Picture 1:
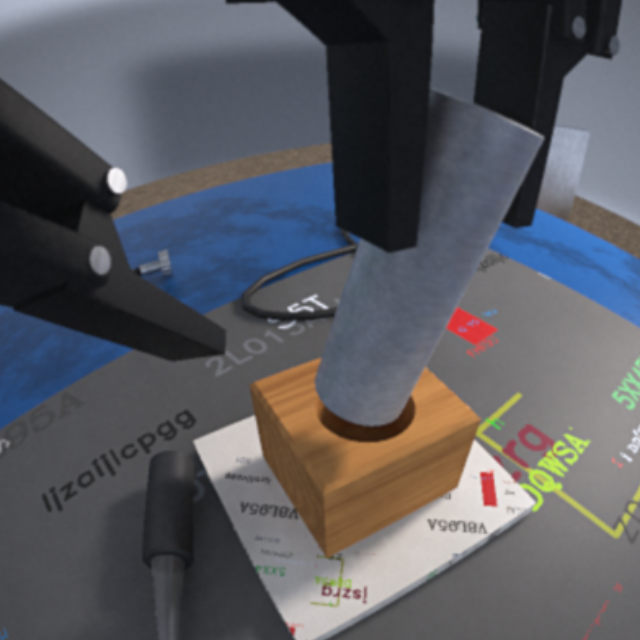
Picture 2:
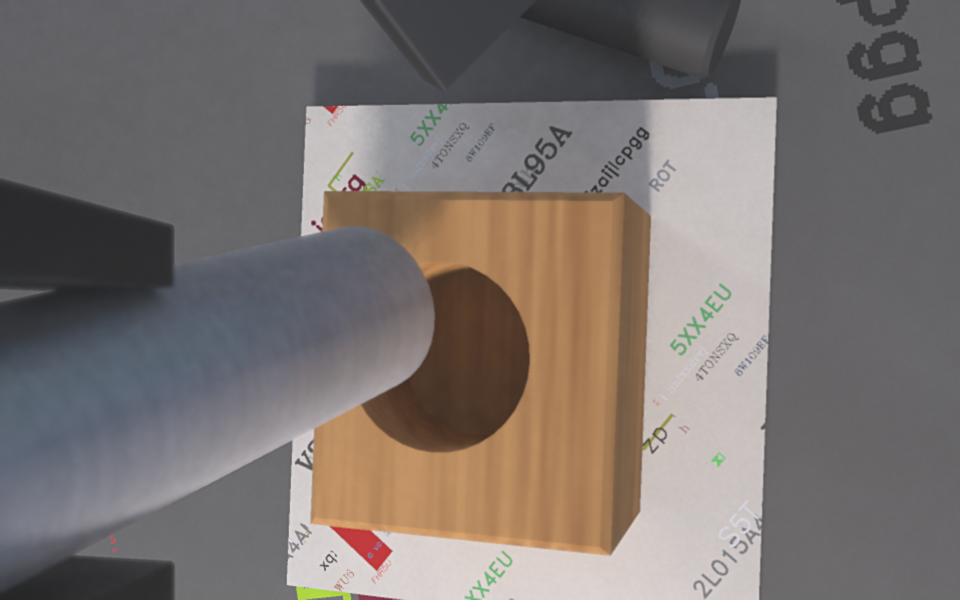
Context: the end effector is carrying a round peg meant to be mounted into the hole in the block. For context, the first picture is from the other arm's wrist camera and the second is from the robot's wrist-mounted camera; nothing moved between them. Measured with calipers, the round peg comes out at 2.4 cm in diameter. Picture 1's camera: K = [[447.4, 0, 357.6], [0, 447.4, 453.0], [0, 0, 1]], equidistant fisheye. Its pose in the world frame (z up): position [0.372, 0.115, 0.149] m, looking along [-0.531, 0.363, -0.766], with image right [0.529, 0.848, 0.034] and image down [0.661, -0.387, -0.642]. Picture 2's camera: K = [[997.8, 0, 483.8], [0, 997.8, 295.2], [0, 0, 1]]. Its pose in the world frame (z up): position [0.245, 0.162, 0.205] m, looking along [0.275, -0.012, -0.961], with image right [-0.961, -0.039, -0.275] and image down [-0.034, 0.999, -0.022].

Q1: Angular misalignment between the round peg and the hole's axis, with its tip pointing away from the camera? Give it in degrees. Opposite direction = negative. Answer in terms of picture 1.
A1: 0

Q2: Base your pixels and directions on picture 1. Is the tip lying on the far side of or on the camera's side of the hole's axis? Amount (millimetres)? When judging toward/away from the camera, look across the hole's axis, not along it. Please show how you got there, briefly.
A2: Picture 1: tip at [360, 390], hole at [365, 404]
Picture 2: tip at [360, 309], hole at [436, 356]
Let g be the gap along the axis, d the offset away from picture 1's camera, and s the offset to the right in picture 1
s ≈ -1.7 mm
In picture 1 it looks 3.7 mm out along the axis: 0.72 g + 0.69 d + 0.01 s = 3.7
In picture 2 it looks 10.1 mm out along the axis: 0.32 g - 0.68 d + 0.65 s = 10.1
Solving: g = 14.4 mm, d = -9.7 mm
Answer: Camera's side, 9.7 mm
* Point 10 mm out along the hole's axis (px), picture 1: [367, 379]
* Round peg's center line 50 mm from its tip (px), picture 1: [436, 212]
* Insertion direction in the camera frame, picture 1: [-0.03, 0.64, 0.77]
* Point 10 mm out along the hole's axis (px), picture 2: [414, 359]
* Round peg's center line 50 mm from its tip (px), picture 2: [91, 407]
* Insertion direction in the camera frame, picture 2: [0.27, 0.02, 0.96]
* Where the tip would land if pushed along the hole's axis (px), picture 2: [396, 310]
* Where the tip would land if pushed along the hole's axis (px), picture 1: [358, 428]

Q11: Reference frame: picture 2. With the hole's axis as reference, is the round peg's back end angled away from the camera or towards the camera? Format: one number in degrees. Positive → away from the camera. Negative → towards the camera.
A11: 10

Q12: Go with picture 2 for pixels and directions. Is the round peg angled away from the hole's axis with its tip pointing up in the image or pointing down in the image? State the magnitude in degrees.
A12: Up, 11°

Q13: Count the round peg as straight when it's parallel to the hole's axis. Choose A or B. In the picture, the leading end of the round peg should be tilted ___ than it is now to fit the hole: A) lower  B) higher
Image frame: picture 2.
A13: A
